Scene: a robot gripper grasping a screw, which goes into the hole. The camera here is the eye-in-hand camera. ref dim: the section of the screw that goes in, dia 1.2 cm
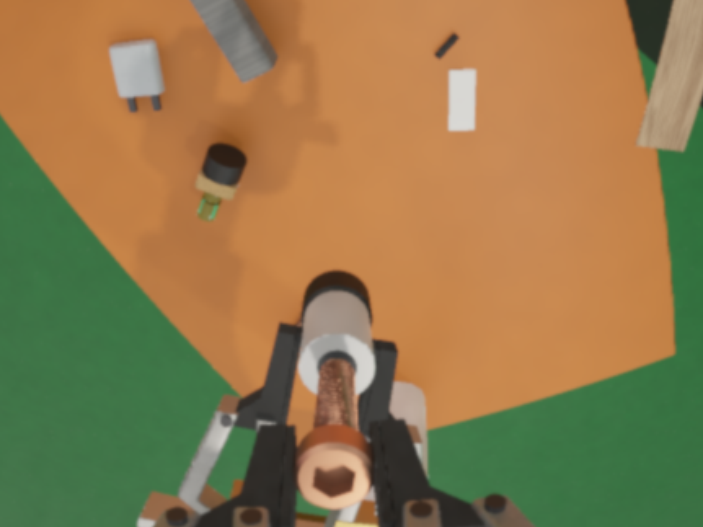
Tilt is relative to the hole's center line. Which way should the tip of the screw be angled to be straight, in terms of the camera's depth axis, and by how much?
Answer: Toward the camera, 7°
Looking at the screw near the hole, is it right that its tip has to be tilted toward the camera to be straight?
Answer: Yes
